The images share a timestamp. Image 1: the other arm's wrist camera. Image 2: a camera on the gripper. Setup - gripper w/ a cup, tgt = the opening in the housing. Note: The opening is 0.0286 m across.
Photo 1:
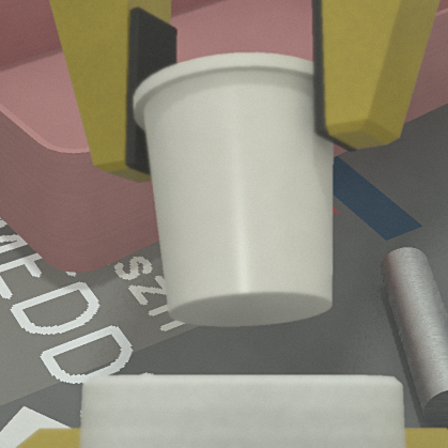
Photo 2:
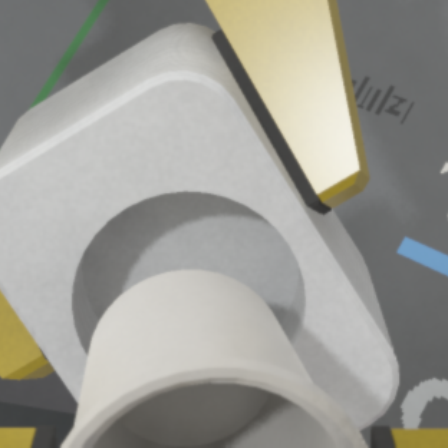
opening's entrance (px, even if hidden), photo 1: (239, 384)
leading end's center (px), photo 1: (250, 310)
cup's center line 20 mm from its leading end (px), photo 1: (242, 175)
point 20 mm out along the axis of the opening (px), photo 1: (239, 236)
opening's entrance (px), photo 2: (188, 303)
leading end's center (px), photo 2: (187, 361)
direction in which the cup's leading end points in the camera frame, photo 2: [-0.10, -0.24, 0.97]
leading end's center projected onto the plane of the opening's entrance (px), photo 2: (188, 326)
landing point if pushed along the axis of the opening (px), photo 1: (250, 385)

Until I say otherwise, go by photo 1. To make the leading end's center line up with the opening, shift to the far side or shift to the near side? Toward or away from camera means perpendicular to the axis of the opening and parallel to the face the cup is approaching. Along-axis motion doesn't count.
near side

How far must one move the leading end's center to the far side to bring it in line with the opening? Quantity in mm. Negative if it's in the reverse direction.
-3

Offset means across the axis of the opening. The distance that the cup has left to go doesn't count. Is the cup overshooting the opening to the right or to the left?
right

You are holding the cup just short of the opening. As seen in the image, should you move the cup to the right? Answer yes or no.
No

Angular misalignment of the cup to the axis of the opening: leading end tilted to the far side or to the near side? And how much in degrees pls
near side, 5 degrees

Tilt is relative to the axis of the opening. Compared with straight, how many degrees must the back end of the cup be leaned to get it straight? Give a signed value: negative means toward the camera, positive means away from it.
-5°
